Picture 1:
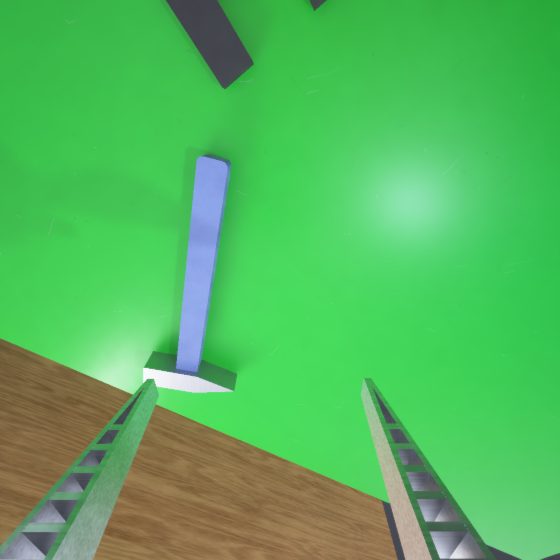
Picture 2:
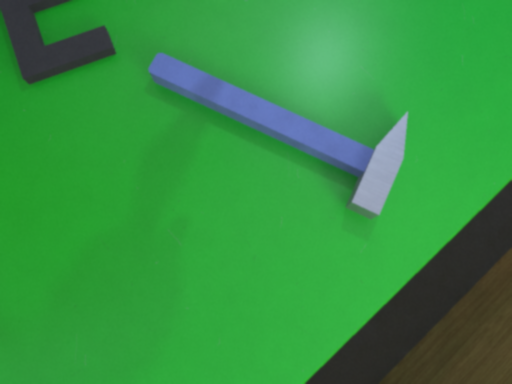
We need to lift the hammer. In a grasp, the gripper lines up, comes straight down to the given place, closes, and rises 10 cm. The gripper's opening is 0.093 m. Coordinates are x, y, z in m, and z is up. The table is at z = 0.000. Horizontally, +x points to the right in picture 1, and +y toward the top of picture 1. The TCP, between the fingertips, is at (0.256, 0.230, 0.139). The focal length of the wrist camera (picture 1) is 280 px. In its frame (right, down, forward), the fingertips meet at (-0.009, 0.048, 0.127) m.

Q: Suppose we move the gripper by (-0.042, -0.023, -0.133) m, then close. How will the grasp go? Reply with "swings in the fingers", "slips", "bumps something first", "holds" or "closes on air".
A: swings in the fingers
